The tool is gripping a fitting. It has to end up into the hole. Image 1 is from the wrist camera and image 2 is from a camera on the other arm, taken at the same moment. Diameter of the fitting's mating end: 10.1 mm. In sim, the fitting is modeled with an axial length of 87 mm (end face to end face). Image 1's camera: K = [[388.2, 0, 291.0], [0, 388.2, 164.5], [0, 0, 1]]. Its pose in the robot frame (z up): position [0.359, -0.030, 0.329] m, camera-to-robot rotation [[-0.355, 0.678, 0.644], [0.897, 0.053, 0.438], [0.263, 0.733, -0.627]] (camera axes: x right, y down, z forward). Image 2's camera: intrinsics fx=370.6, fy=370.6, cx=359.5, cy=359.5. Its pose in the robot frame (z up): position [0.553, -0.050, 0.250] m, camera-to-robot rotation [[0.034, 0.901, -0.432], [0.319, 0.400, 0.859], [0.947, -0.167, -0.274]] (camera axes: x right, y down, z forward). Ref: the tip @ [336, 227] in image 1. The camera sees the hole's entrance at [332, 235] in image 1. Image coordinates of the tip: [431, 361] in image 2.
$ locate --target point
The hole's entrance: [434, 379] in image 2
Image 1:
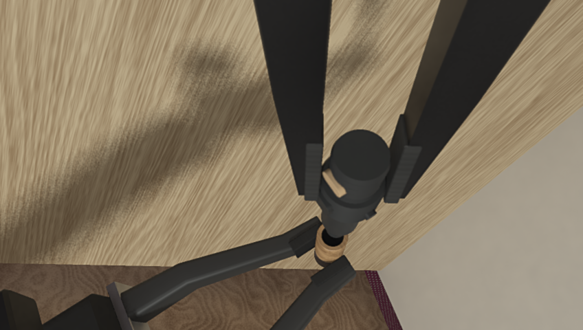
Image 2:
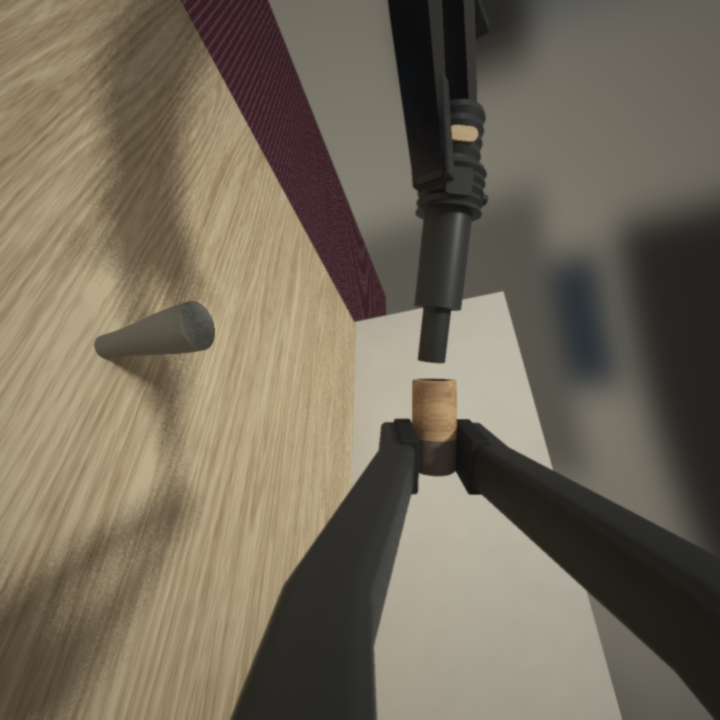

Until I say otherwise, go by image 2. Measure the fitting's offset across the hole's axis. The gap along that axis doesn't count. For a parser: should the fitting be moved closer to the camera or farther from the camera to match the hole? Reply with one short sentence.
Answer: It should be moved closer to the camera.
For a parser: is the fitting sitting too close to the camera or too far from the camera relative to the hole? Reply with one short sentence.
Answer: It is too far from the camera.
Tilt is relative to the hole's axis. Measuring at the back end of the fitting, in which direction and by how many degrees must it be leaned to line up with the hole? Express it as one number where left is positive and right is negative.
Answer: +6°
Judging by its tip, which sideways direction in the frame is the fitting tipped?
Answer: Left
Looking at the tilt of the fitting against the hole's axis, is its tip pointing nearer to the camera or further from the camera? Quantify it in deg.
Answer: 3° further
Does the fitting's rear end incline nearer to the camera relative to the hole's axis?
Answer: yes
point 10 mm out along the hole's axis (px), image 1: [334, 228]
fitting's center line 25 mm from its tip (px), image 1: [340, 213]
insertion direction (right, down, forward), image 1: [0.01, 0.50, 0.87]
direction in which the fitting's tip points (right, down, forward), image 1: [0.02, 0.40, 0.92]
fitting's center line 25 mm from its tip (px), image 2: [439, 293]
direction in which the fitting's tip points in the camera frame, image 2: [-0.10, 0.99, 0.09]
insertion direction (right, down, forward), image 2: [-0.01, 1.00, 0.02]
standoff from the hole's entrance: 6 mm
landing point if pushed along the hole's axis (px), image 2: [430, 379]
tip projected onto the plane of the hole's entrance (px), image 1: [334, 232]
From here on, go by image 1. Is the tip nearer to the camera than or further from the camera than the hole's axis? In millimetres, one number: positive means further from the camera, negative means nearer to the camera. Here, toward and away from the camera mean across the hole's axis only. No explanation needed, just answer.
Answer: 2
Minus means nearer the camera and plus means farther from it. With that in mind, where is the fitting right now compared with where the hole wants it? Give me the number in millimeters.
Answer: +2 mm
